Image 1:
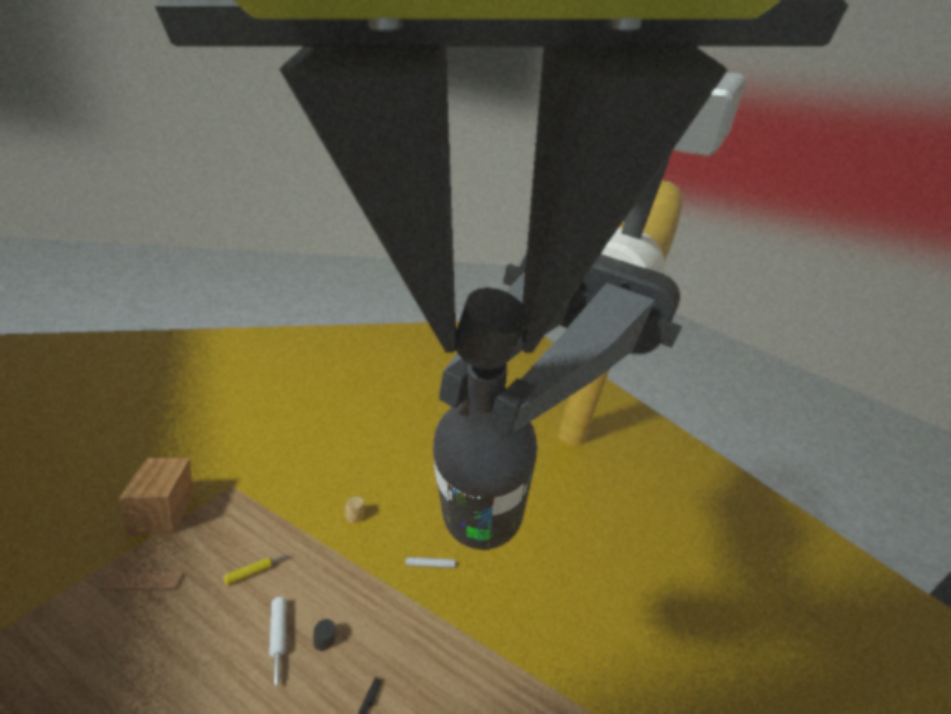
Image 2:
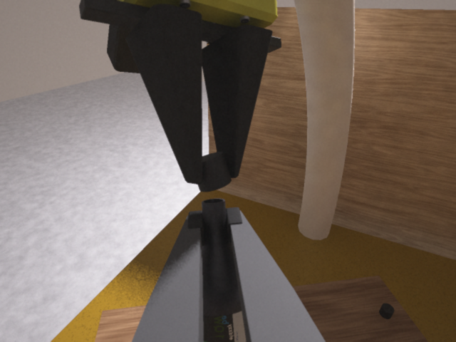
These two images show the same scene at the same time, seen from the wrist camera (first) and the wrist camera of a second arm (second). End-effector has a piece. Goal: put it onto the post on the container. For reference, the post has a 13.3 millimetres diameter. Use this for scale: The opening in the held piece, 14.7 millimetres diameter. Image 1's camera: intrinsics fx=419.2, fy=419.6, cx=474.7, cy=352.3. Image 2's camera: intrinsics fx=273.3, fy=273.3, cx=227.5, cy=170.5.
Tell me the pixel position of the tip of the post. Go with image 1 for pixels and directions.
(487, 365)
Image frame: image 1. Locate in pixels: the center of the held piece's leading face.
(481, 346)
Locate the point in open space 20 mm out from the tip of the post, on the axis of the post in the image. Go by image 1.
(489, 321)
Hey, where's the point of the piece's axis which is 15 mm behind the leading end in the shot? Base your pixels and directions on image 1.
(495, 313)
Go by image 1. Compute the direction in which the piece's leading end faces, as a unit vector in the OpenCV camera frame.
[-0.26, 0.64, 0.72]
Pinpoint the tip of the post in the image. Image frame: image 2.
(213, 200)
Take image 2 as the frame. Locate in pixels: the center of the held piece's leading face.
(215, 185)
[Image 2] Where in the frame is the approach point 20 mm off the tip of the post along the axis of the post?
(210, 165)
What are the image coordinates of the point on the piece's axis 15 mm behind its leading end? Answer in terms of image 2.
(207, 160)
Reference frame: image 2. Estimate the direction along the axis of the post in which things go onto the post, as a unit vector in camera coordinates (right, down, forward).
[0.08, 0.99, 0.10]
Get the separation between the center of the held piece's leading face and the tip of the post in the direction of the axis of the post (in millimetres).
8.6 mm
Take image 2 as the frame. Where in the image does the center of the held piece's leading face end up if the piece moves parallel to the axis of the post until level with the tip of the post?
(216, 200)
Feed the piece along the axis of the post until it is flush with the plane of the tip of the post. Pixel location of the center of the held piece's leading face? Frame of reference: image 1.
(481, 364)
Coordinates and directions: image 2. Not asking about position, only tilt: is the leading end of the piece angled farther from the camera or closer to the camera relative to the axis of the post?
farther
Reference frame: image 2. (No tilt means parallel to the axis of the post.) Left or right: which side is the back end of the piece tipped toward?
Left
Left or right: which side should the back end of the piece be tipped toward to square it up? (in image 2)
Right
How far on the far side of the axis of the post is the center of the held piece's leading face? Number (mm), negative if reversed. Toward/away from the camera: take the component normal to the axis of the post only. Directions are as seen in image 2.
0.7
